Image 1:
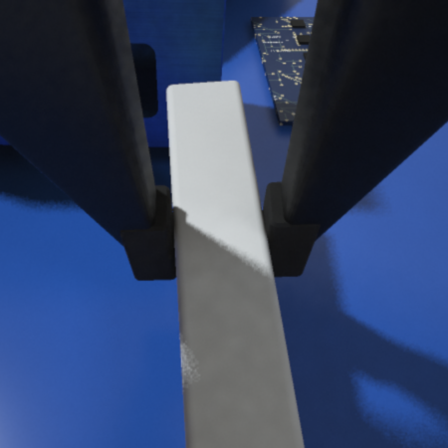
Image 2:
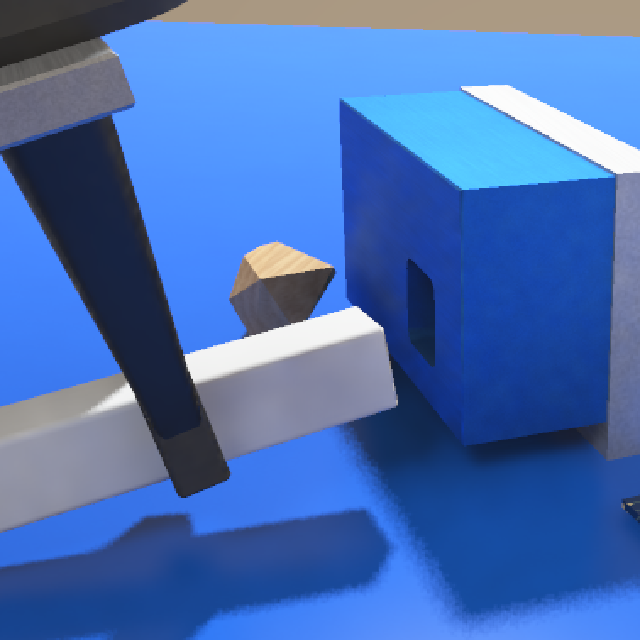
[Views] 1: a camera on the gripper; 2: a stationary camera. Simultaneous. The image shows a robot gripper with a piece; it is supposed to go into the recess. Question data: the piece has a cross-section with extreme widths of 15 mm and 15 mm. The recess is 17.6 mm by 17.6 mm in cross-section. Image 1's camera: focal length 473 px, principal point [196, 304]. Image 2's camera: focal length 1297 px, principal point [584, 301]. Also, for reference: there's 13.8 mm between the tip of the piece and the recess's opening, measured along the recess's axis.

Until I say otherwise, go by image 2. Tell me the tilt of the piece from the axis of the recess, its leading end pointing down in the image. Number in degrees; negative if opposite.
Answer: -9
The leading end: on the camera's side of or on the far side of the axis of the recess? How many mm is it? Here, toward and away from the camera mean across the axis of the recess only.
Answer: camera's side, 18 mm
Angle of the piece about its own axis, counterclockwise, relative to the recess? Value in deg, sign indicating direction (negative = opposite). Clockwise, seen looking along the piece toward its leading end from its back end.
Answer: 3
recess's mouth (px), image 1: [119, 82]
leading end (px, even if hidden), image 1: [203, 113]
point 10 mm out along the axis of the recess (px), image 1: [115, 104]
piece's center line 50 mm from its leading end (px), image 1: [226, 316]
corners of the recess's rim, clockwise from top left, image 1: [74, 42], [155, 43], [158, 118], [87, 117]
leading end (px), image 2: [377, 355]
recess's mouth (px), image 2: [420, 312]
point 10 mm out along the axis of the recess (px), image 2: [369, 318]
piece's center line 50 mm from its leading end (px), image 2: [79, 445]
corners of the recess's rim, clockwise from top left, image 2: [406, 254], [434, 282], [435, 371], [408, 339]
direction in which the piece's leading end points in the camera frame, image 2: [0.88, -0.27, 0.40]
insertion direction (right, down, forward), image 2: [0.91, -0.12, 0.39]
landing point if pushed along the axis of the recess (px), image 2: [453, 345]
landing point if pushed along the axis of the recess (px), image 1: [202, 81]
